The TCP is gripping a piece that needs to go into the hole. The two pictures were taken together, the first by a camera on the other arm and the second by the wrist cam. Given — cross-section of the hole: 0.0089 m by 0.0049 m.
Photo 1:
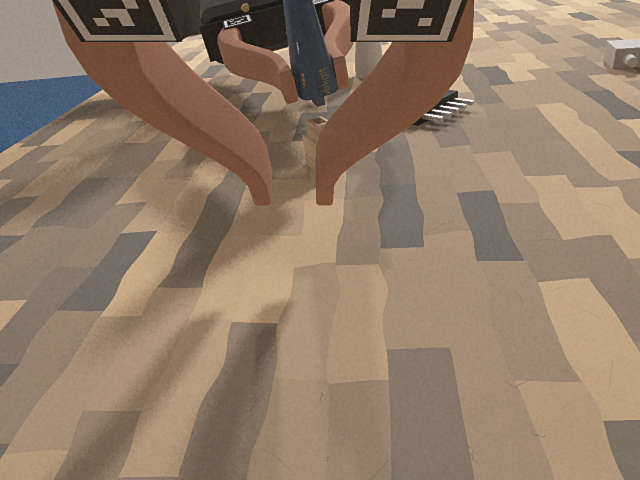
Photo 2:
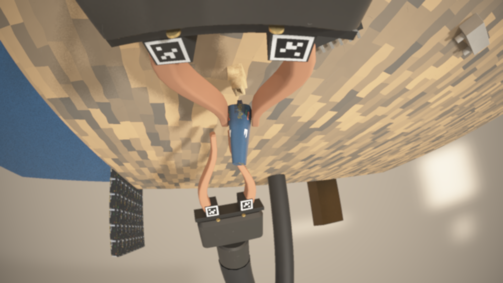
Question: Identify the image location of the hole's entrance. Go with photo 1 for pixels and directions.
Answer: (318,120)

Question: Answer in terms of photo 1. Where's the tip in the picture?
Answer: (318,103)

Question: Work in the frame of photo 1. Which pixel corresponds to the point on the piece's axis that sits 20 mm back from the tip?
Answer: (309,60)

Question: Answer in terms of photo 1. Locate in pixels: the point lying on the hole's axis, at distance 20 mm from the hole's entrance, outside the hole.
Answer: (314,77)

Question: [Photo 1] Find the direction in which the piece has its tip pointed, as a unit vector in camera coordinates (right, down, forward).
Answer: [0.19, 0.77, 0.60]

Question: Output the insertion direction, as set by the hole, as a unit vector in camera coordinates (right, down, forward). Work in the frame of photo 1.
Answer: [0.10, 0.85, 0.52]

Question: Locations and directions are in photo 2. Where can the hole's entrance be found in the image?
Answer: (238,91)

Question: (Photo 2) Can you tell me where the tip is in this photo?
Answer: (240,102)

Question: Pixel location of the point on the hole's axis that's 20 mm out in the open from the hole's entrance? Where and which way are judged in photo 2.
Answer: (240,113)

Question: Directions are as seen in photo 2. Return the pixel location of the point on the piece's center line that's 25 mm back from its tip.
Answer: (239,131)

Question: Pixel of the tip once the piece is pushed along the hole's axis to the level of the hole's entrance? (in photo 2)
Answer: (239,93)

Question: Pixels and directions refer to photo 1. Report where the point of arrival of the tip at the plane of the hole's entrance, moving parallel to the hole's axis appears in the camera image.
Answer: (320,121)

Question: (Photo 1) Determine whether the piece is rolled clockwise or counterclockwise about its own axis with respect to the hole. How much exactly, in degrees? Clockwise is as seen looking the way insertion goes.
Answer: Unclear from this view: somewhere between 21 degrees clockwise and 7 degrees counterclockwise. A closer look or another angle would help.

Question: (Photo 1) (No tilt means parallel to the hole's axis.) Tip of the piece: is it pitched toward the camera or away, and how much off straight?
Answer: Away, 6°

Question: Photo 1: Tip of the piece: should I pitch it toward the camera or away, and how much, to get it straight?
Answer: Toward, 6°

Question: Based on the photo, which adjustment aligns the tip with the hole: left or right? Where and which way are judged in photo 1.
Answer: Left

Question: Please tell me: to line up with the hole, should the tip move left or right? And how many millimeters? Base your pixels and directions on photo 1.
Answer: Left, 0.8 mm

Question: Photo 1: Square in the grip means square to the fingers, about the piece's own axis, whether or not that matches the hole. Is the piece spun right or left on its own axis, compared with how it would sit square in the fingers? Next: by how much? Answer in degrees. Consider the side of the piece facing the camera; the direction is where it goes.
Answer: Can't tell exactly from this view: probably between 4 degrees right and 32 degrees right. A closer look or another angle would help.

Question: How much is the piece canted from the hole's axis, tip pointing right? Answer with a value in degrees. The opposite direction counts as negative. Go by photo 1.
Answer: 5
